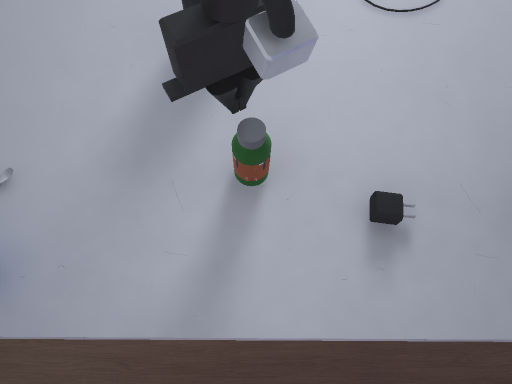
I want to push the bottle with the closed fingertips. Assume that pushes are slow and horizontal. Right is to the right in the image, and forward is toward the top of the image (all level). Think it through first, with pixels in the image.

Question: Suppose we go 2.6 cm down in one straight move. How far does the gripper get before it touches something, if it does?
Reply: Path of the gripper's tip: (235, 105) to (236, 119)
Height above the table: 8.5 cm to 6.0 cm
Nothing is in the way.
Answer: All the way
